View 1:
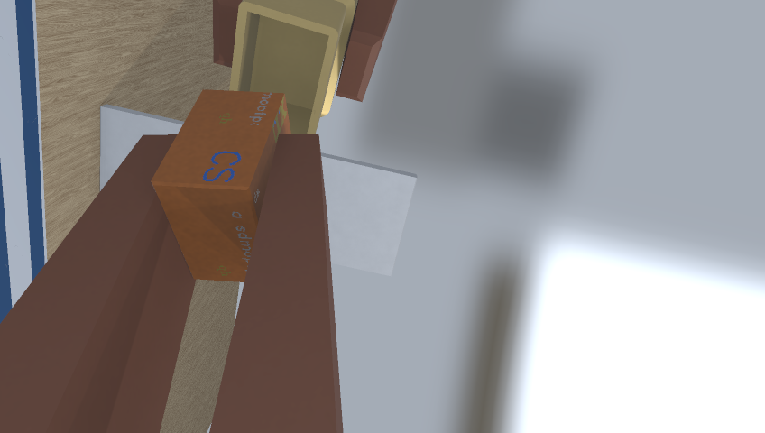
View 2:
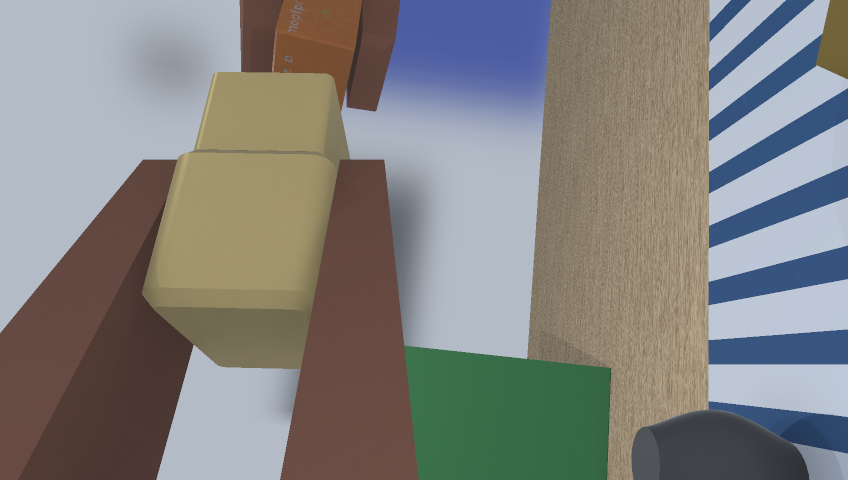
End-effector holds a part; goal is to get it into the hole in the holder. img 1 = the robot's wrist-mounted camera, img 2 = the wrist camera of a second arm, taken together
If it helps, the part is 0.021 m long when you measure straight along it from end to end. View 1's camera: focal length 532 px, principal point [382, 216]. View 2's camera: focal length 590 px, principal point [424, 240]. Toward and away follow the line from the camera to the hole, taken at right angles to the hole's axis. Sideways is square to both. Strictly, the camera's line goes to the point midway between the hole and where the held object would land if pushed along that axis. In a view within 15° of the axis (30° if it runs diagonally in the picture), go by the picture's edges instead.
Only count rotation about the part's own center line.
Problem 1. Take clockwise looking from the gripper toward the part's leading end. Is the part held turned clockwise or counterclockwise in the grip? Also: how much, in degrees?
1 deg counterclockwise
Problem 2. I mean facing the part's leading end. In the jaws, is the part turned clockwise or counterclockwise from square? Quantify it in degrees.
1 deg clockwise
